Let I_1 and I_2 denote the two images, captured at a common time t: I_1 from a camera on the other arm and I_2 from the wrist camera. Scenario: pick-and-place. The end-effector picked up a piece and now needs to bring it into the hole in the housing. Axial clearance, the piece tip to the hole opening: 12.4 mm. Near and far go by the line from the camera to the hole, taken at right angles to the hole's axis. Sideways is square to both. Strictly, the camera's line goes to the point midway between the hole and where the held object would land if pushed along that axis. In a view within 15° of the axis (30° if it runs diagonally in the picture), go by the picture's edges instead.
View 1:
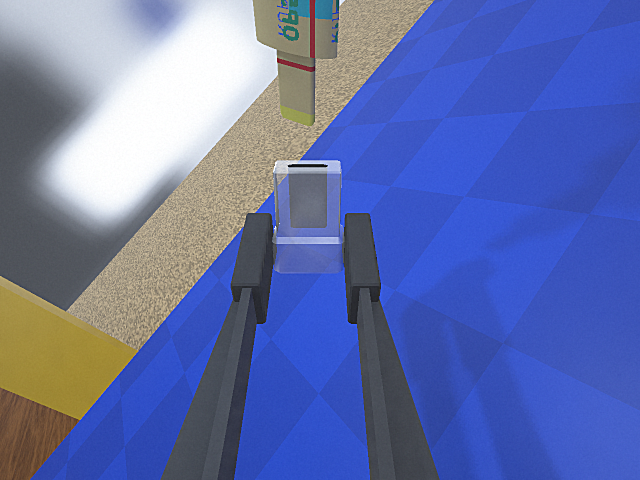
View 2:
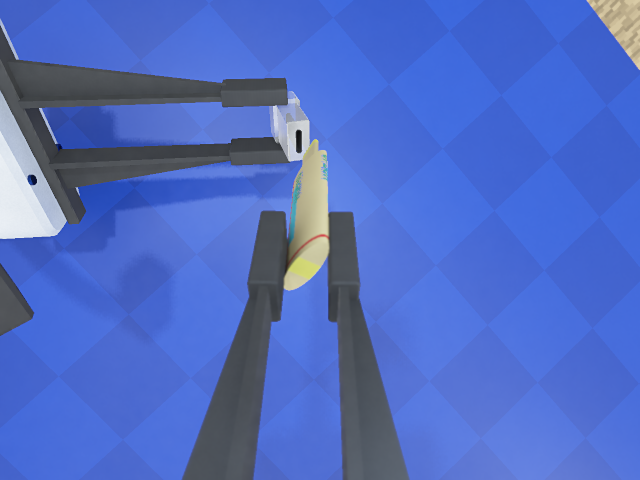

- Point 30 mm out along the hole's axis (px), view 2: [318, 175]
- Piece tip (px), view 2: [310, 148]
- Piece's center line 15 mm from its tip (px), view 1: [295, 65]

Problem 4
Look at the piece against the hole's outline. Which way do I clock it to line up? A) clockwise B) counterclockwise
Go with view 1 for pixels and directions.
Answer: B

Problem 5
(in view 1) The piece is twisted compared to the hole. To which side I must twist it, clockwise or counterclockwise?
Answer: Counterclockwise

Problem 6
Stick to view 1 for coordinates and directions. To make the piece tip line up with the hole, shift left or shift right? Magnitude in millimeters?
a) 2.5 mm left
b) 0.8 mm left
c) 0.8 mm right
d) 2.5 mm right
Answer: d

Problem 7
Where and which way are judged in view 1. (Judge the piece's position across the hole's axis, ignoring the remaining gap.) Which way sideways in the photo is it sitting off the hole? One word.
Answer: left

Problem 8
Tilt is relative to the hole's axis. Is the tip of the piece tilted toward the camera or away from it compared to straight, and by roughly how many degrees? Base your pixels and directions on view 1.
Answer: Away from the camera, 17°

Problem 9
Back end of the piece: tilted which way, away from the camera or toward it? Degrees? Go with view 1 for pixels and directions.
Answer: Toward the camera, 17°
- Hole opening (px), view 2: [298, 141]

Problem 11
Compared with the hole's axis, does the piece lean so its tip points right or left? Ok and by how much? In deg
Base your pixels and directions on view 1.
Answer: 0°
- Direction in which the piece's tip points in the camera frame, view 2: [0.00, -0.66, 0.75]
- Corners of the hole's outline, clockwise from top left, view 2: [295, 130], [301, 129], [301, 152], [296, 153]
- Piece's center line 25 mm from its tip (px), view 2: [309, 180]

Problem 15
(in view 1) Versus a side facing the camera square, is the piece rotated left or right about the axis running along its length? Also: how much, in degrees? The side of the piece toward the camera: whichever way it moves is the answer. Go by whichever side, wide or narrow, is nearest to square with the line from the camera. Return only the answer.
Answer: 34° left
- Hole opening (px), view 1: [307, 165]

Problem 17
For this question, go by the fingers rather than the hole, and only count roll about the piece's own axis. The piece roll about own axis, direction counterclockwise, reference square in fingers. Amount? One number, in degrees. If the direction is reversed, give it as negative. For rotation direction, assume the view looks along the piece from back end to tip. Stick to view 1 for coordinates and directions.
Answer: -31

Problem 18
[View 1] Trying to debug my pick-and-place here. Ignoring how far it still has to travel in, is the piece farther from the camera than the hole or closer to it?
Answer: Farther
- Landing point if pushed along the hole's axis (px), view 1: [298, 163]
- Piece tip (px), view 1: [297, 120]
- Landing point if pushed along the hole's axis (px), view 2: [302, 135]
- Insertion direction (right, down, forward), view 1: [0.00, 0.87, 0.49]

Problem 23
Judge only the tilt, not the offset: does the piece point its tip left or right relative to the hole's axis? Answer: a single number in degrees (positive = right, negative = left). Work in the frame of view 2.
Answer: 16

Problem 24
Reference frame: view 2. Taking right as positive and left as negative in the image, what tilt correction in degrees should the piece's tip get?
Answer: -16°

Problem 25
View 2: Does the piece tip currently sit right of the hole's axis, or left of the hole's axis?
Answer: Right

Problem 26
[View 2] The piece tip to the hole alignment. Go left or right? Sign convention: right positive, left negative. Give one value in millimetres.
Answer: -2.8
